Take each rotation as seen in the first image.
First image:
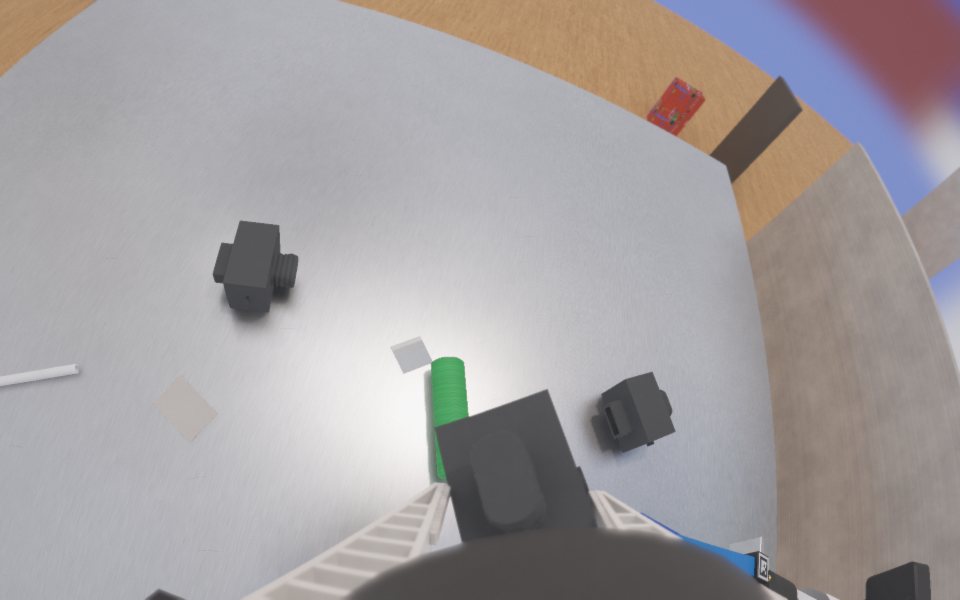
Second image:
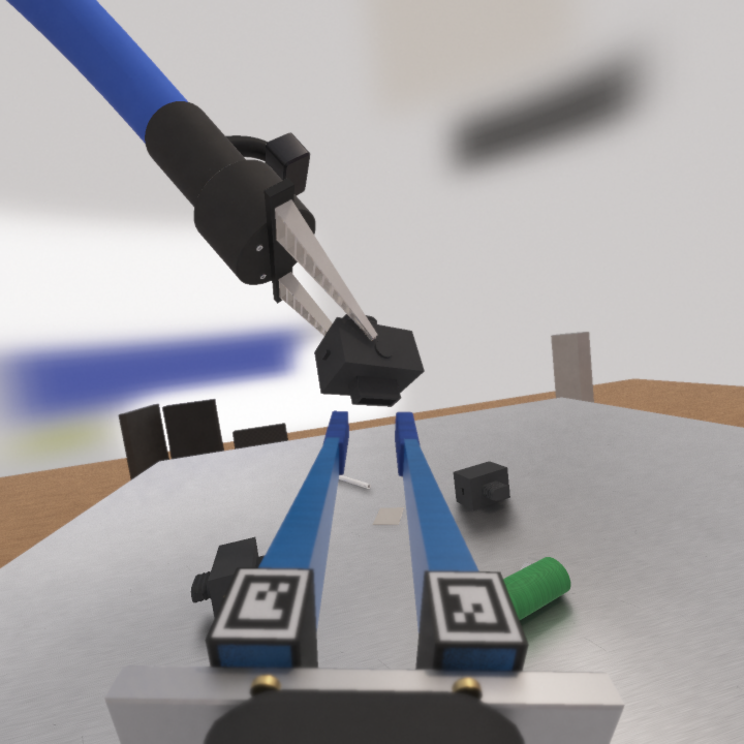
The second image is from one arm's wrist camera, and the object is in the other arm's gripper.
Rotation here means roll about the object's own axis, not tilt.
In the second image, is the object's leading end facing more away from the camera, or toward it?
toward
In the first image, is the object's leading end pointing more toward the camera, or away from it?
away
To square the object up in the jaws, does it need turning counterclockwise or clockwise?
clockwise
